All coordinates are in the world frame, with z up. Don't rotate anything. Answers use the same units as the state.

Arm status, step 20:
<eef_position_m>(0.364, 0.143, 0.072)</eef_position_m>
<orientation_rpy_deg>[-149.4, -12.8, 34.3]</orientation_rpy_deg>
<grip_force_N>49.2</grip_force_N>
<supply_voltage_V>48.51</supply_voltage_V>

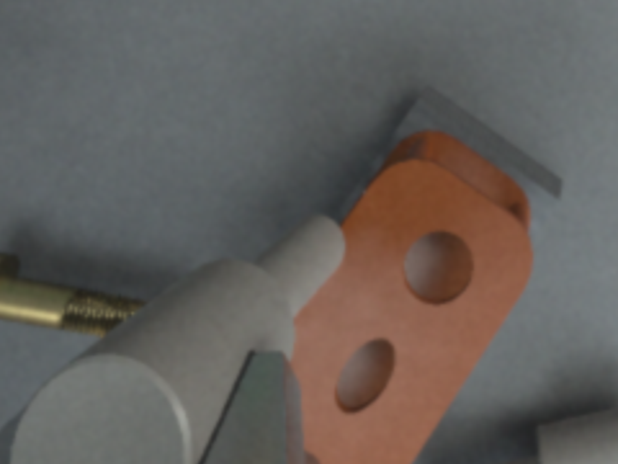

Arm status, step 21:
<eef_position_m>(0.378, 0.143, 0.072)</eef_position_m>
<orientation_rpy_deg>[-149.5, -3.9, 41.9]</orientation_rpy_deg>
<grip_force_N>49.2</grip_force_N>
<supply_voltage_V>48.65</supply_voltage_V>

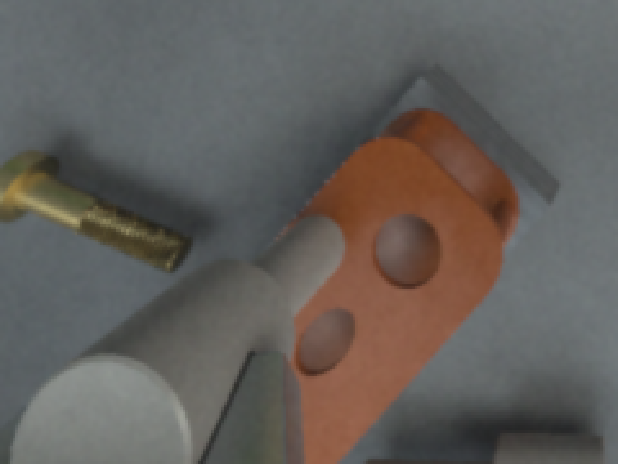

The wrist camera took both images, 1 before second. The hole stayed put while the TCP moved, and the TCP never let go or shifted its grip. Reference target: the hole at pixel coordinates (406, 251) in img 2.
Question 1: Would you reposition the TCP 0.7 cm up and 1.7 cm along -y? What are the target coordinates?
(0.378, 0.126, 0.079)
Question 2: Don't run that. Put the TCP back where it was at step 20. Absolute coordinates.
(0.364, 0.143, 0.072)
